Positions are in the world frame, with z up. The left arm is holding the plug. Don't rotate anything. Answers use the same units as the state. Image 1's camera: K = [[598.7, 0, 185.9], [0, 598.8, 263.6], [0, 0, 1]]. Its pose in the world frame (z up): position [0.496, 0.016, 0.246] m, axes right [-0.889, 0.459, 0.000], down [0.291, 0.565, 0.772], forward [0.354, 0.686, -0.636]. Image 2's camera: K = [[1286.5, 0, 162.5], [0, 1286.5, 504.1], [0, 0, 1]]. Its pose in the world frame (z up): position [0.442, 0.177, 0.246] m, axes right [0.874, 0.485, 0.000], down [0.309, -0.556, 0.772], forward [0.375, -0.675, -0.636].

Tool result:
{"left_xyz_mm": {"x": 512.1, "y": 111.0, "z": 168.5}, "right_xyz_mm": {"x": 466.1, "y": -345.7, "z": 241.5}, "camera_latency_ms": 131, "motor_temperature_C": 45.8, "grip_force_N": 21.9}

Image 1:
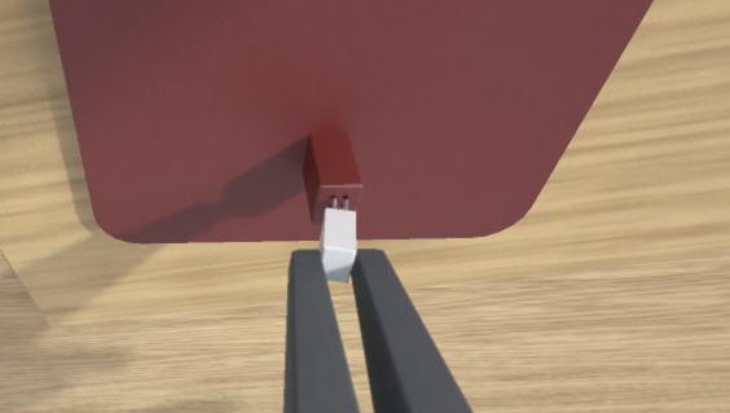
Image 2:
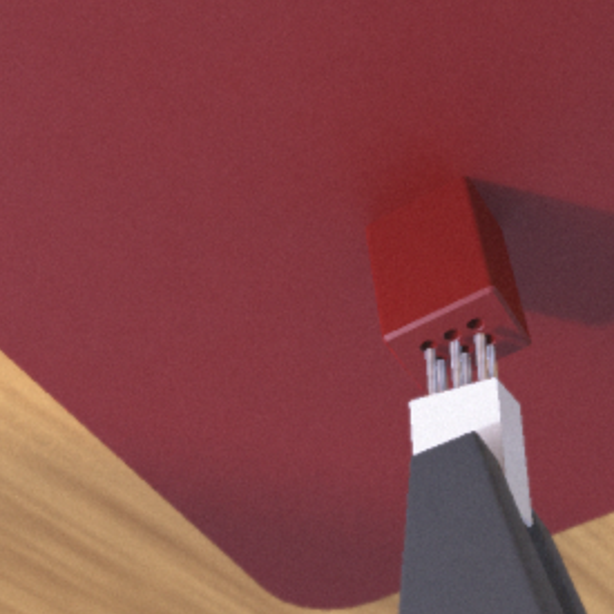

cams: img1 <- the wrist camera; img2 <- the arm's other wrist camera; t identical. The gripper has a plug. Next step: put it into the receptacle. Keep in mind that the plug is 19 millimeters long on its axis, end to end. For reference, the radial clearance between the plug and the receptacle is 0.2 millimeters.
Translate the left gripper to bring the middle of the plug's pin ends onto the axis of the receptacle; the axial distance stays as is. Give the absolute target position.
{"x": 512.1, "y": 110.8, "z": 168.5}
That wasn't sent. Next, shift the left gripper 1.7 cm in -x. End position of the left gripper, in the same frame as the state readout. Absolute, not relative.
{"x": 495.1, "y": 111.0, "z": 168.5}
